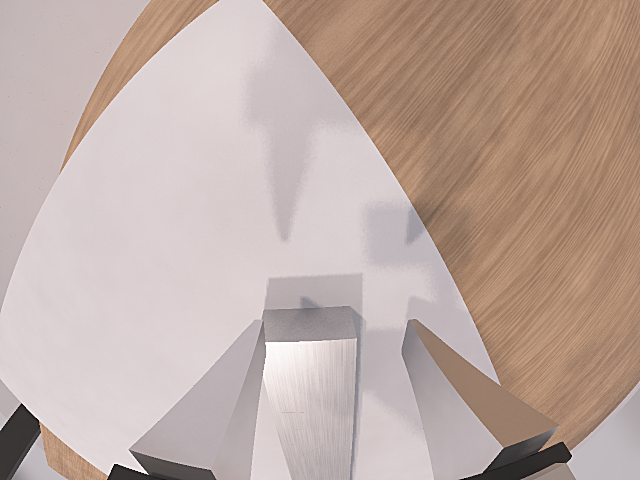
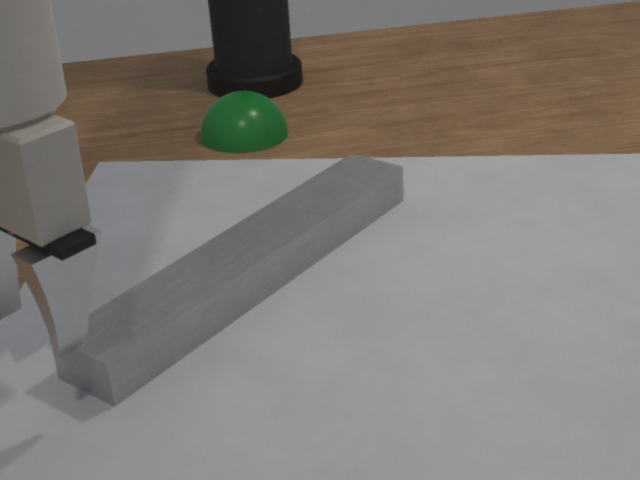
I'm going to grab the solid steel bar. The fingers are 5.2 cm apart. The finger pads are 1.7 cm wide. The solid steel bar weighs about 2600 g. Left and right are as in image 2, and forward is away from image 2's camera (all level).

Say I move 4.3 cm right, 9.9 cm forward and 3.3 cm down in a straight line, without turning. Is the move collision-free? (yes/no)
no
